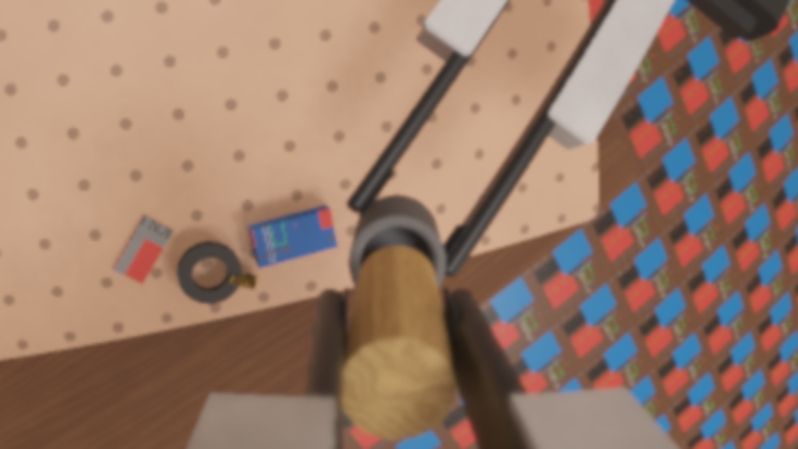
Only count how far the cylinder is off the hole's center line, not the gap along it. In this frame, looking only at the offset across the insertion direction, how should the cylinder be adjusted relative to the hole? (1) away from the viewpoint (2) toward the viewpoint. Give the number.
2
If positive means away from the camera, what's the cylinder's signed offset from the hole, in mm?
+2.1 mm
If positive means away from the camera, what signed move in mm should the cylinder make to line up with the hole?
-2.1 mm
